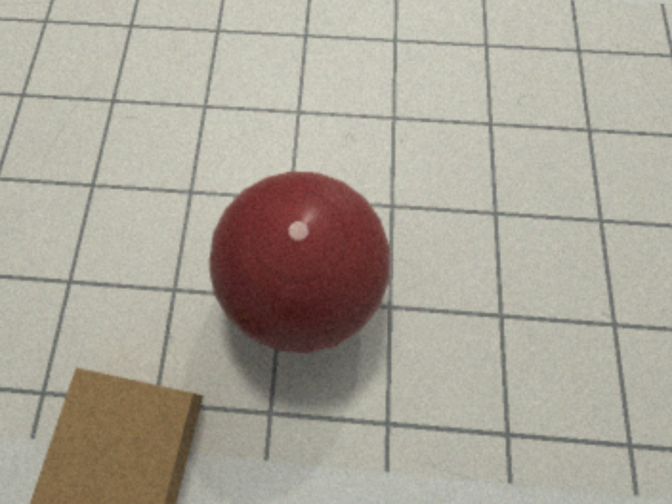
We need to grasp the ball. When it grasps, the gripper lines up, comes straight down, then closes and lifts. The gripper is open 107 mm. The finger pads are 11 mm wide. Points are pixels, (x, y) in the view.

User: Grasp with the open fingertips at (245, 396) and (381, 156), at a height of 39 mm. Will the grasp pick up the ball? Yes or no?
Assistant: Yes
